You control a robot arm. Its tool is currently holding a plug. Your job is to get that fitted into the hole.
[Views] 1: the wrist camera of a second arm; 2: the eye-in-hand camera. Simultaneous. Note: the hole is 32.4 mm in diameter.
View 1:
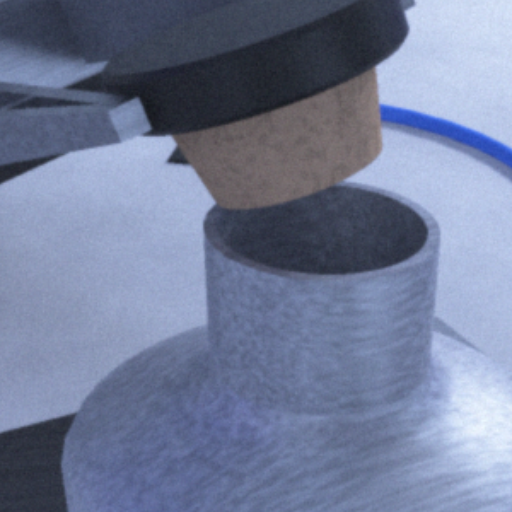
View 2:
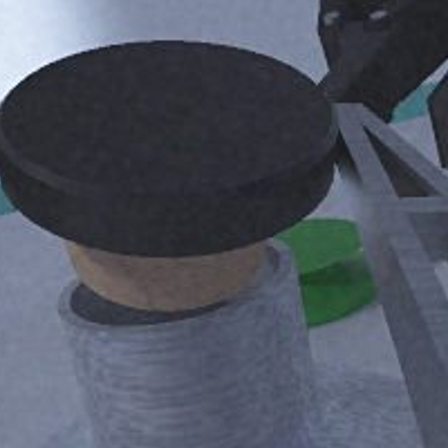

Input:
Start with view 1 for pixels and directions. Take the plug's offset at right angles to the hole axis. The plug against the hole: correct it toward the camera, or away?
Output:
toward the camera
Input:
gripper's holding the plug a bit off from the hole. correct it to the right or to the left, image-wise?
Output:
to the right
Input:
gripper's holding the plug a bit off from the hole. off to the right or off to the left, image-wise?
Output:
to the left
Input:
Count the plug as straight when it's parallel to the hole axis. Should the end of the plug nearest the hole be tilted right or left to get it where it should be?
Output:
left
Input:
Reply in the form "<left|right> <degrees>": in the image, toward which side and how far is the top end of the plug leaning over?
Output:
left 20
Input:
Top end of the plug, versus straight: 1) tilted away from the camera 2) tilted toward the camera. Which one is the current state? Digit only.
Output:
1
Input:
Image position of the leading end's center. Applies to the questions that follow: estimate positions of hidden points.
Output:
(298, 171)
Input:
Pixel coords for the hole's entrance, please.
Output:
(323, 226)
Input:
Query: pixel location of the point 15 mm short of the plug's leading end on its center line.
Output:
(264, 75)
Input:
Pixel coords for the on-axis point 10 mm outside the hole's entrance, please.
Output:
(324, 164)
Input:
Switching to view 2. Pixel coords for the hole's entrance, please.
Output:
(174, 277)
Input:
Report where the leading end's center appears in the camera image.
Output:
(166, 249)
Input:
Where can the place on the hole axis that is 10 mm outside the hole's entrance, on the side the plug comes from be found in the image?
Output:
(160, 216)
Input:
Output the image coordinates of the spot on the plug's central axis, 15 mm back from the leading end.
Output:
(166, 158)
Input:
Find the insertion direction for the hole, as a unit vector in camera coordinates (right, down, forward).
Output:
[0.23, 0.96, 0.13]
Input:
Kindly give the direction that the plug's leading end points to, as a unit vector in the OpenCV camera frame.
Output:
[0.04, 0.90, 0.43]
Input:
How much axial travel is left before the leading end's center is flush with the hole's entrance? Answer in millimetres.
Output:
6.7 mm
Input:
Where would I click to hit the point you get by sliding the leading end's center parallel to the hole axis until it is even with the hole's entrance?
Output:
(175, 292)
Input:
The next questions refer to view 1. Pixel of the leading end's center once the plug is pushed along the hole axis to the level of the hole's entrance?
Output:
(298, 212)
